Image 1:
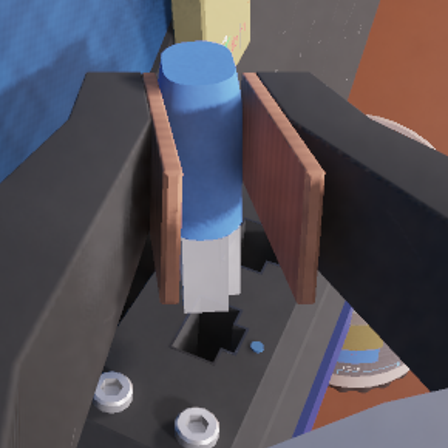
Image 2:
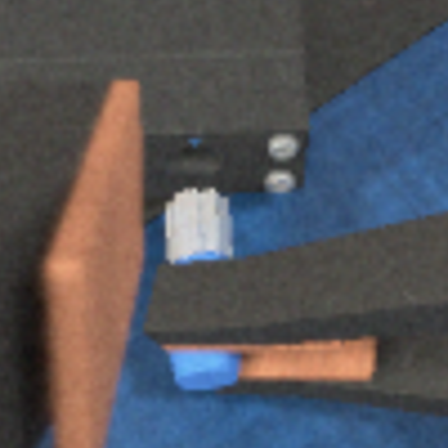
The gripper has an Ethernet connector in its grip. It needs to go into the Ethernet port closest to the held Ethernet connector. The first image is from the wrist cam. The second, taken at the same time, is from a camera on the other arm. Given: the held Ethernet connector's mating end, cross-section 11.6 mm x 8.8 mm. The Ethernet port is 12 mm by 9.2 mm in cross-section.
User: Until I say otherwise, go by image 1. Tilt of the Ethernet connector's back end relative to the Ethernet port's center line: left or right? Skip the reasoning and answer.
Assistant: left
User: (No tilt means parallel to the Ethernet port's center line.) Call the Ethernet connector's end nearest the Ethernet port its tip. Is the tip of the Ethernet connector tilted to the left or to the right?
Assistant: The tip is tilted to the right.
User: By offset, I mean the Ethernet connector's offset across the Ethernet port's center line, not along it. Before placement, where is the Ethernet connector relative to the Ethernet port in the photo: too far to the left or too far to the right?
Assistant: It's too far to the left.
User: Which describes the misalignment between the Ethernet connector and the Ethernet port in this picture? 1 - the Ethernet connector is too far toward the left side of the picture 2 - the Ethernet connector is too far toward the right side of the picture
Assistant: 1
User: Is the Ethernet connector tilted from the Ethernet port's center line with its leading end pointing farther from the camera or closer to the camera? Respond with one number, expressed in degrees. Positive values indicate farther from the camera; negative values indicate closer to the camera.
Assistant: -1.3
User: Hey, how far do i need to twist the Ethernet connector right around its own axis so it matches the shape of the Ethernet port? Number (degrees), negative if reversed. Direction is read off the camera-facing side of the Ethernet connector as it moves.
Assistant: -28.5
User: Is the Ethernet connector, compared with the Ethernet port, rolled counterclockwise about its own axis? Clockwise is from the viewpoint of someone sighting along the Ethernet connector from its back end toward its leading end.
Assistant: yes
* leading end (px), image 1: (202, 286)
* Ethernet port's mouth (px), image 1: (206, 328)
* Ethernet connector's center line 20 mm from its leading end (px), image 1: (200, 183)
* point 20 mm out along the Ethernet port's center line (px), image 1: (214, 234)
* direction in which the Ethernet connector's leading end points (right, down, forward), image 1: [0.08, 0.87, 0.49]
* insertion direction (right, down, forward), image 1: [0.01, 0.85, 0.52]
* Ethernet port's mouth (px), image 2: (194, 163)
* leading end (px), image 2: (197, 201)
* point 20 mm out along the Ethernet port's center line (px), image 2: (199, 244)
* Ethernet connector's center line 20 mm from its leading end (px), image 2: (201, 287)
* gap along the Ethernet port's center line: 8.8 mm
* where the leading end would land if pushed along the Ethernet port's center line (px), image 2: (194, 166)
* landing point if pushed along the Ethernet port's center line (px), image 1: (199, 325)
